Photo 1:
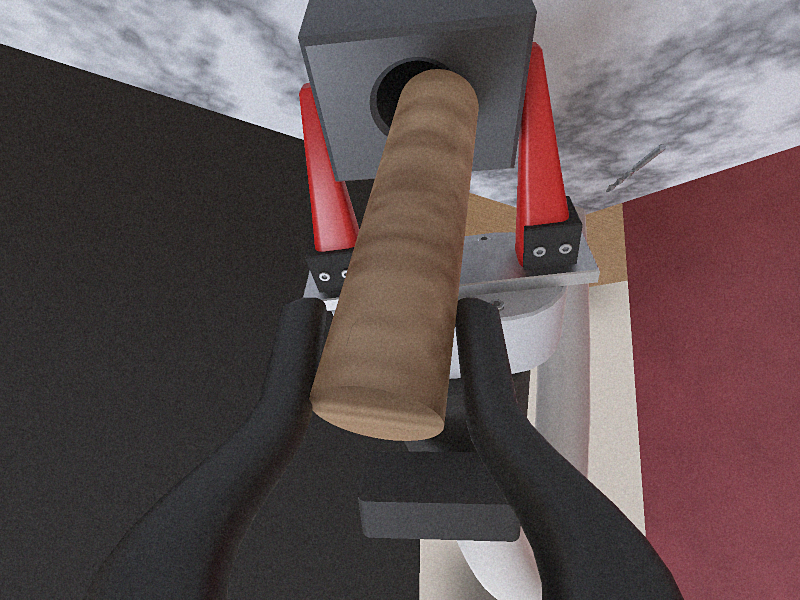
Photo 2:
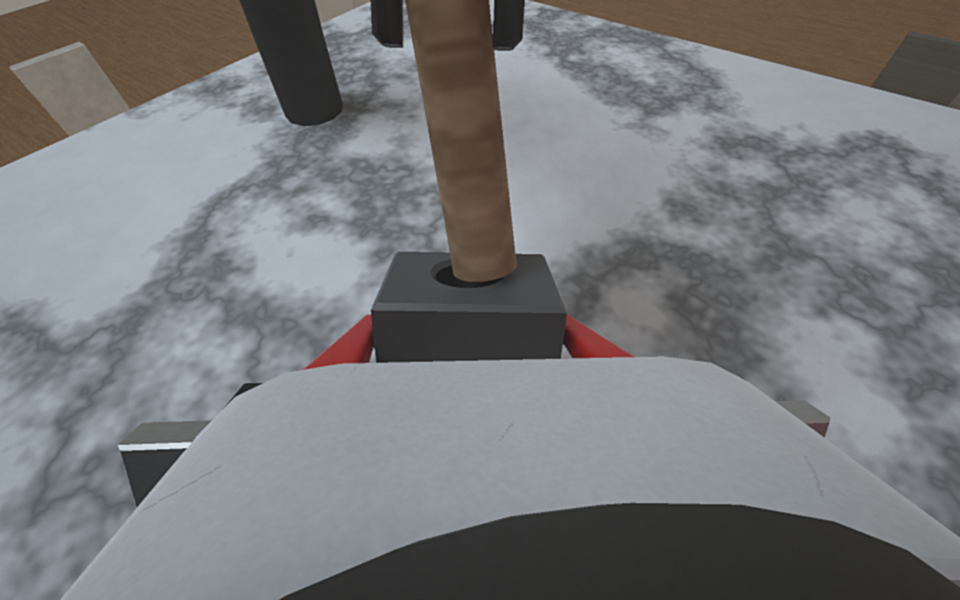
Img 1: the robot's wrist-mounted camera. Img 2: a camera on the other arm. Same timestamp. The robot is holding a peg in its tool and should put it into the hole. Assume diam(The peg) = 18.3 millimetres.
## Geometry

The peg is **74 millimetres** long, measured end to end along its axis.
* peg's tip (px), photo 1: (437, 109)
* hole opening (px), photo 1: (416, 104)
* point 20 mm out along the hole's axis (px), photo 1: (418, 158)
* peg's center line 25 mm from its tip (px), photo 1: (423, 179)
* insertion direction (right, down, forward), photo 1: [0.01, -0.81, 0.59]
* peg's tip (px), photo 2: (484, 267)
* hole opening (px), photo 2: (467, 271)
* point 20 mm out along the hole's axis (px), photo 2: (468, 203)
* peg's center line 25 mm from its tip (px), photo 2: (472, 180)
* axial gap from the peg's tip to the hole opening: 0.002 m
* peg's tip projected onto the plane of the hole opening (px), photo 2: (484, 272)
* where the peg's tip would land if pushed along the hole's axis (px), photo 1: (437, 105)
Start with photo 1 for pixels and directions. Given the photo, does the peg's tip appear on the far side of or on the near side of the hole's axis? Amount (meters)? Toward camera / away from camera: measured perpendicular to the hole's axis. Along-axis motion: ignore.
0.001 m to the far side
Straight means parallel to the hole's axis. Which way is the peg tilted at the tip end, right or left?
Right
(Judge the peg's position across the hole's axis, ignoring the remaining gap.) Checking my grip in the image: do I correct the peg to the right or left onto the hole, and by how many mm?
Left, 5 mm
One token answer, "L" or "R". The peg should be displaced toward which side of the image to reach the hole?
L
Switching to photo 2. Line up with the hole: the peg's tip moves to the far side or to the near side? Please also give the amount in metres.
0.000 m
